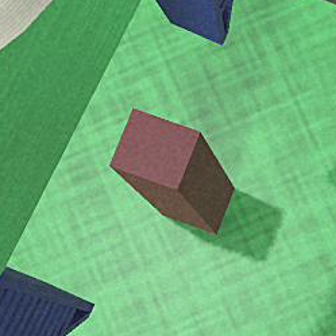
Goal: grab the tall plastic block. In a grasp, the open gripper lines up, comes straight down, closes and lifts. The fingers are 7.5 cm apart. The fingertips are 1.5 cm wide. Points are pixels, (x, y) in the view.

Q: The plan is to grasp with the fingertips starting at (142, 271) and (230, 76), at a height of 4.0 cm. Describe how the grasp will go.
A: It's held firmly, and lifts cleanly.
